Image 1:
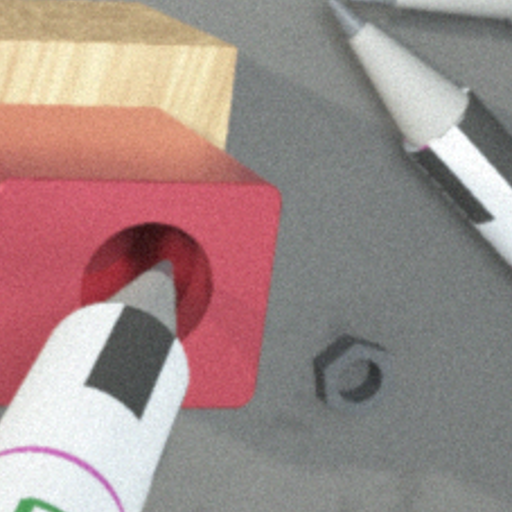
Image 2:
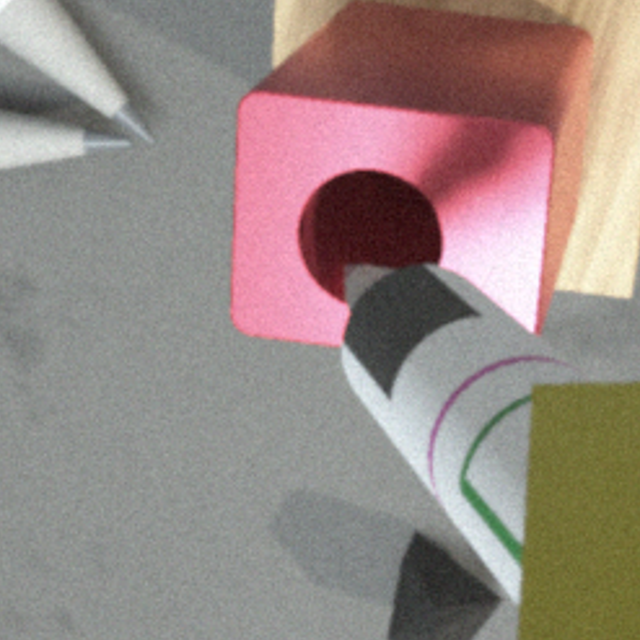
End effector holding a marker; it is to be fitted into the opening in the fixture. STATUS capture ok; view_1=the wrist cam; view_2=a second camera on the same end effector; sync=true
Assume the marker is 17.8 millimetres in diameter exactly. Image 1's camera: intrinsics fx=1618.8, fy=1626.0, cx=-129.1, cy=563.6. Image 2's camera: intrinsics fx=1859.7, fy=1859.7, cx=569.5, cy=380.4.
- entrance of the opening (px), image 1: [146, 289]
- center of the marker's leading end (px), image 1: [166, 266]
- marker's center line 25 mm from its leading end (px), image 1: [133, 334]
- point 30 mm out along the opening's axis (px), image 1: [203, 353]
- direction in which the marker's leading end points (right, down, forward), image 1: [0.32, -0.49, 0.81]
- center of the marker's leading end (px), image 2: [351, 270]
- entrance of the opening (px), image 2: [370, 240]
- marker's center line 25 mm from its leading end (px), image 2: [395, 317]
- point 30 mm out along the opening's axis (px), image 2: [320, 319]
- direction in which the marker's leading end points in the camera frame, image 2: [-0.31, -0.27, 0.91]
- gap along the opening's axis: 1.6 mm
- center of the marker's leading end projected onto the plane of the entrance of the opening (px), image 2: [353, 266]
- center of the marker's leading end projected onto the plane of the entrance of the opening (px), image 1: [163, 263]
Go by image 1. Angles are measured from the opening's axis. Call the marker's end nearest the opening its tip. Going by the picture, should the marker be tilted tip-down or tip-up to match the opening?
tip-down
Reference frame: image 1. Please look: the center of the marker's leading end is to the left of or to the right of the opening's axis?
right
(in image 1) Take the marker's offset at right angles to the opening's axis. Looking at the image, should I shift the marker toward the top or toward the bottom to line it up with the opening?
Shift it toward the bottom of the image.
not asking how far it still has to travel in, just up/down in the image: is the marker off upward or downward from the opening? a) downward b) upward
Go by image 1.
b
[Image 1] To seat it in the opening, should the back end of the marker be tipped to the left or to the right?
right
